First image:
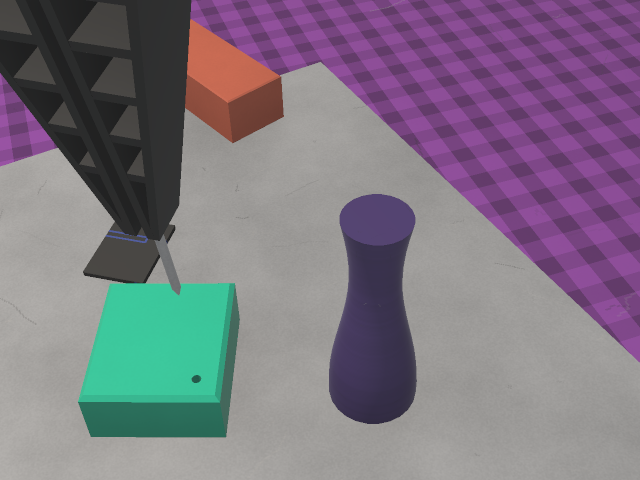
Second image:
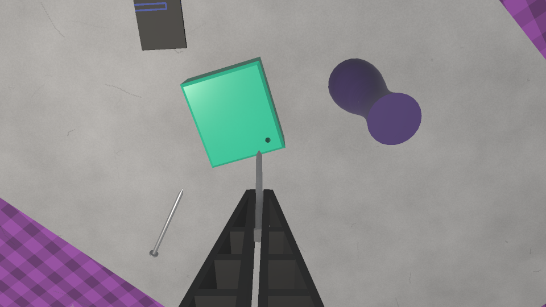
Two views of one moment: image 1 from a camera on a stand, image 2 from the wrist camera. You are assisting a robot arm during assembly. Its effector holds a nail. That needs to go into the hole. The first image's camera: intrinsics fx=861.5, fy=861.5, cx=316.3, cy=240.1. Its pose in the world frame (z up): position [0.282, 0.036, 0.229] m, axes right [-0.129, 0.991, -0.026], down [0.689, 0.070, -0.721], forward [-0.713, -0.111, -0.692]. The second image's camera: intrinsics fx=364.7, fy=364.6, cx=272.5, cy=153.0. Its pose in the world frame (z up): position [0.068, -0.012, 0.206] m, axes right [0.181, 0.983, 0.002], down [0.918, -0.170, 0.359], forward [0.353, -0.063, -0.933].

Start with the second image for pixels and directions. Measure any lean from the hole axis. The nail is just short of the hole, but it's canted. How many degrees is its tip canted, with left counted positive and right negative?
+3°

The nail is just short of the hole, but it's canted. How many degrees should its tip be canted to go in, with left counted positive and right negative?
-3°

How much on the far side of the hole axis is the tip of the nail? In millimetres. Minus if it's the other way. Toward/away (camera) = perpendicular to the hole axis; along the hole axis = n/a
-5.2

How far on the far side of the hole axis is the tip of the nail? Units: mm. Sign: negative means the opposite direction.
-5.2

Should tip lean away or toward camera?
away

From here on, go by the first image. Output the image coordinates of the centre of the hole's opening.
(196, 379)

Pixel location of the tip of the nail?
(178, 294)

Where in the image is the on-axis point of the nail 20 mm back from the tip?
(165, 254)

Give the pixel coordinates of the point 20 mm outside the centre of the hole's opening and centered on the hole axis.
(187, 336)

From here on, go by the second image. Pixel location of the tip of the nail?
(259, 150)

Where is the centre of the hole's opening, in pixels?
(267, 140)

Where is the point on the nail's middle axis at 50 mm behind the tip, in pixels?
(259, 227)

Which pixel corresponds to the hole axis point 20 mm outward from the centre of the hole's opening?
(267, 153)

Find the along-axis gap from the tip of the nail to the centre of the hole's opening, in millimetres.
30.6 mm

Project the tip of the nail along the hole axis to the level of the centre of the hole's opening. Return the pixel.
(261, 130)

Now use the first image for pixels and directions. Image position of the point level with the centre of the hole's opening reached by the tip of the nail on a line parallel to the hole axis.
(192, 362)

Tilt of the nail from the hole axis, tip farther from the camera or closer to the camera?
Farther

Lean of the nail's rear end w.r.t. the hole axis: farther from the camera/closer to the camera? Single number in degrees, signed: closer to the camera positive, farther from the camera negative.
10
